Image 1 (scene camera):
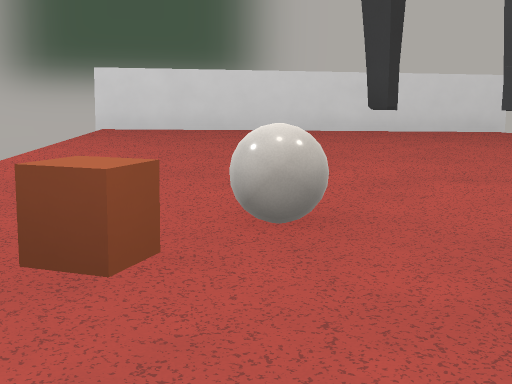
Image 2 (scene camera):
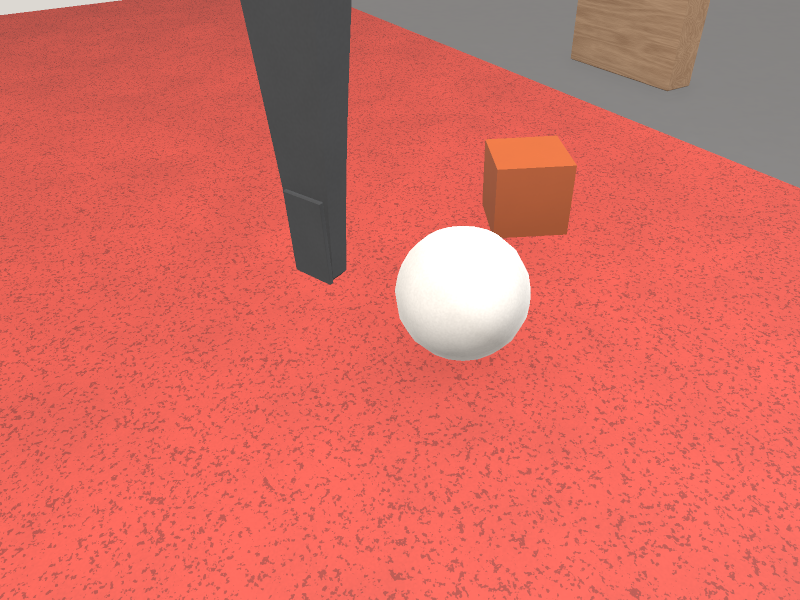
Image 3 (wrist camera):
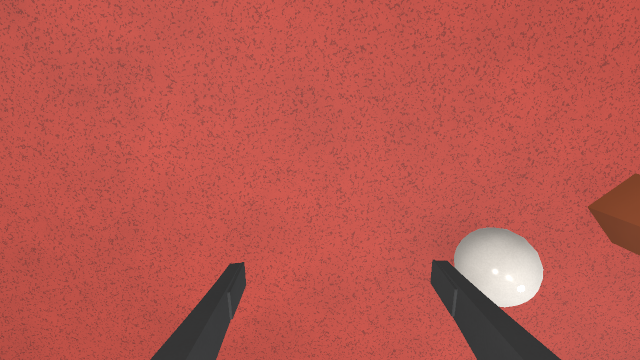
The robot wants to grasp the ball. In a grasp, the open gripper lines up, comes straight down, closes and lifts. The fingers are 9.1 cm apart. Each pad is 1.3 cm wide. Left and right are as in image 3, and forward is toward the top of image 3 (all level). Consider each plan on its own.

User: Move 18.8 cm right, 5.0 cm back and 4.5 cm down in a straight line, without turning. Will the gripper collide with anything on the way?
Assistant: Yes

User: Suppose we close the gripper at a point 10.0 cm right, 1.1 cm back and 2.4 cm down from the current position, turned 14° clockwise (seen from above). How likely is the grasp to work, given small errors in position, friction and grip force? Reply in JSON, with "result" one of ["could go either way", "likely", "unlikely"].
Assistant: {"result": "likely"}

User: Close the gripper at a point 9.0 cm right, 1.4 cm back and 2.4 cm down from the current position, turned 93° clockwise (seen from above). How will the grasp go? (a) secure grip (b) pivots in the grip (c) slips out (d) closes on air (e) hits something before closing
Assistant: a
